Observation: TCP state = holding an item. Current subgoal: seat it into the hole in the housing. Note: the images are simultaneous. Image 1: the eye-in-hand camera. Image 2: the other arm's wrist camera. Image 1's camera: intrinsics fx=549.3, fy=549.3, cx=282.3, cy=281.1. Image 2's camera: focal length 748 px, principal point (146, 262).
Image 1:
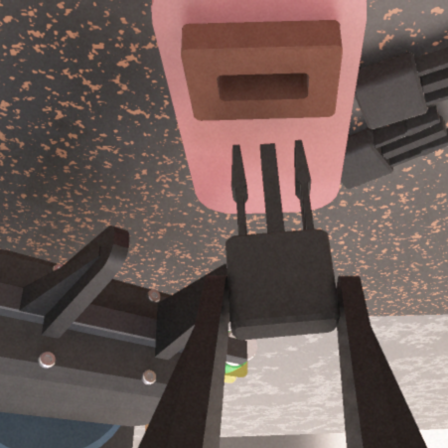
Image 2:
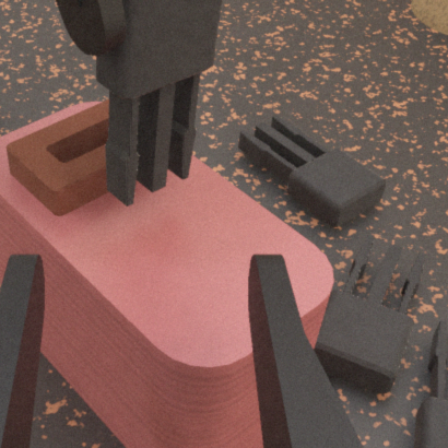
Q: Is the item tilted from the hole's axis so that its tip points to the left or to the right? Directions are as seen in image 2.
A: left
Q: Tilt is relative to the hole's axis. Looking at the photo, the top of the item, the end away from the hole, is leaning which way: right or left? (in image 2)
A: right
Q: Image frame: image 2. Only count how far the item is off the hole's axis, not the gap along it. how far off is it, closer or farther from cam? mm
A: closer, 15.6 mm
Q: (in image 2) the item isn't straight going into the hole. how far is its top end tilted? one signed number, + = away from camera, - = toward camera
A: +2°
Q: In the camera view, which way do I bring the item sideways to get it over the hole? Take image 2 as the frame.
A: To the left
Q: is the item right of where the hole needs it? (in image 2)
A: yes
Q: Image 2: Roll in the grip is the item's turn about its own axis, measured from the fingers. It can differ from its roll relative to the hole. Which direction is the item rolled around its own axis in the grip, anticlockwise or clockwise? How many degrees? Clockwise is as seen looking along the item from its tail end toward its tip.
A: 0°
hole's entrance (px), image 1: (263, 87)
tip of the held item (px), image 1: (267, 151)
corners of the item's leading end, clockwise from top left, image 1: (232, 144), (302, 139), (301, 157), (234, 162)
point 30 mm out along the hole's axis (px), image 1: (267, 211)
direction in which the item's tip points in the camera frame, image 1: [-0.09, -0.90, 0.43]
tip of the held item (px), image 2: (148, 183)
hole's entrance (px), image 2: (88, 139)
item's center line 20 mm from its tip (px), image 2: (154, 97)
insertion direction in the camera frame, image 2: [-0.02, 0.69, 0.72]
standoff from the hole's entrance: 0.6 mm
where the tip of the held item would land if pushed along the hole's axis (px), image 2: (148, 185)
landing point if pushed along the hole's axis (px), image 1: (267, 149)
